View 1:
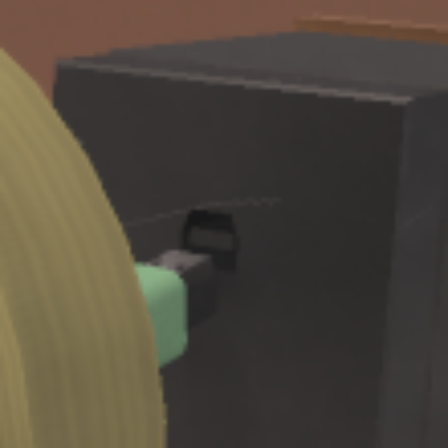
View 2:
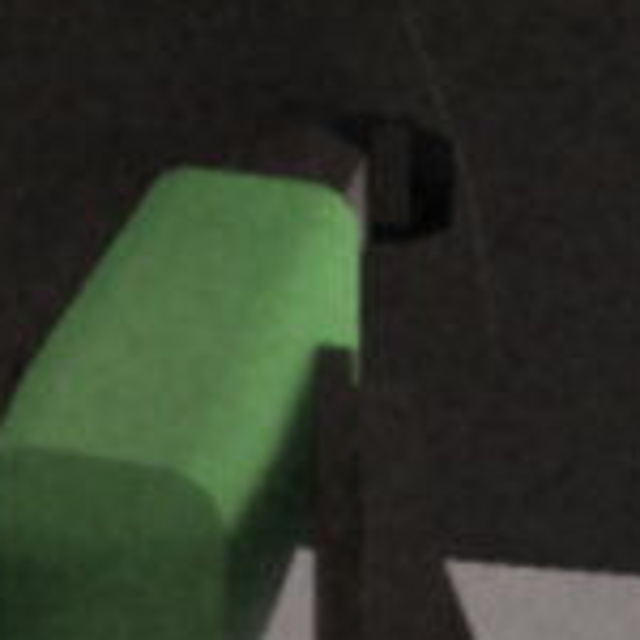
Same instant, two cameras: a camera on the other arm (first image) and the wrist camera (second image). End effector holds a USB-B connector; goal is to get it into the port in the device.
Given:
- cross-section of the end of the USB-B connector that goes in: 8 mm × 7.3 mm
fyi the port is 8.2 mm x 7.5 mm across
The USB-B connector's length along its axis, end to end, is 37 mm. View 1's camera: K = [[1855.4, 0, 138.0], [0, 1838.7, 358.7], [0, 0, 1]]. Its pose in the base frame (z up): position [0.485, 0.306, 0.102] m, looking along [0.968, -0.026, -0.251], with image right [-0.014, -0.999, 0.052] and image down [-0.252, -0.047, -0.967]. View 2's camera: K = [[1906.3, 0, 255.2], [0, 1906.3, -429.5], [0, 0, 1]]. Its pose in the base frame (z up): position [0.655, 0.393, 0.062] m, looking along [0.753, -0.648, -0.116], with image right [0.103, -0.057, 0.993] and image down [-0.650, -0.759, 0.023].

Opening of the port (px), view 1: (209, 240)
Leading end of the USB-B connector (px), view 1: (192, 279)
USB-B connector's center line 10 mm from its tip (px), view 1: (150, 302)
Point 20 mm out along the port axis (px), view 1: (131, 263)
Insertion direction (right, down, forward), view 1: [0.50, -0.19, 0.85]
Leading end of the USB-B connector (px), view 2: (304, 188)
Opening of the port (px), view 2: (390, 180)
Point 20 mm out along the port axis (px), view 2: (371, 376)
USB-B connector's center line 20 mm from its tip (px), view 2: (212, 370)
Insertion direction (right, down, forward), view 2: [0.12, -0.17, 0.98]
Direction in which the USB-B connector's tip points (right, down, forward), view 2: [0.25, -0.13, 0.96]
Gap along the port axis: 2.8 mm
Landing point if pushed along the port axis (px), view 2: (309, 165)
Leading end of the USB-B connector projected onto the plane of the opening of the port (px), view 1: (202, 276)
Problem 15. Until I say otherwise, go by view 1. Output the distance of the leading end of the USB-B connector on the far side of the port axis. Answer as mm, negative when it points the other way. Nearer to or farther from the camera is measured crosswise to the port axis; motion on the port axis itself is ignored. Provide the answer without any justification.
2.6
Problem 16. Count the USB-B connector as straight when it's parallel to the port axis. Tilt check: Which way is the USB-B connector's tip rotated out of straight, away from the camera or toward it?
The tip is rotated 5° toward the camera.
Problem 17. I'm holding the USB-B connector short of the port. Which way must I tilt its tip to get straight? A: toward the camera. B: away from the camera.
B
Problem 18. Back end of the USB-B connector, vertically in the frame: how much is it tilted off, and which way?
6°, down
